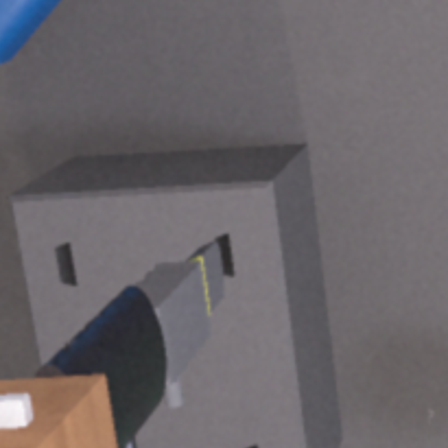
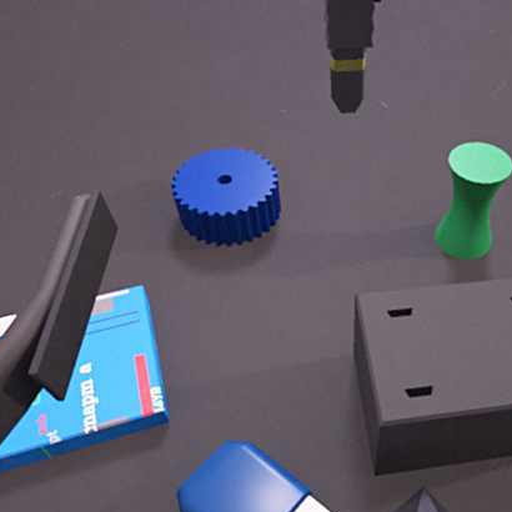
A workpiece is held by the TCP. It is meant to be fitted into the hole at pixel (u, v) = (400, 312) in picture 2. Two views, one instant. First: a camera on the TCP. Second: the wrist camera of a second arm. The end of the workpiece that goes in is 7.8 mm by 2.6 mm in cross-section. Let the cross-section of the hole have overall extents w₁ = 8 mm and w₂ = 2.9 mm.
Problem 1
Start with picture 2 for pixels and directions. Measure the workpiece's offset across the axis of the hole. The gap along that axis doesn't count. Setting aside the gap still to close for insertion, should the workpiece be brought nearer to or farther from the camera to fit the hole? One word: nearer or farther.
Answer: nearer
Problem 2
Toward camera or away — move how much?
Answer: 11.7 mm toward the camera.
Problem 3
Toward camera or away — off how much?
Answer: 11.7 mm away from the camera.
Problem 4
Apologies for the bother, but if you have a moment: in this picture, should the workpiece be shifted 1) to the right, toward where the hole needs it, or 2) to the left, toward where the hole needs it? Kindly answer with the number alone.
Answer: 1
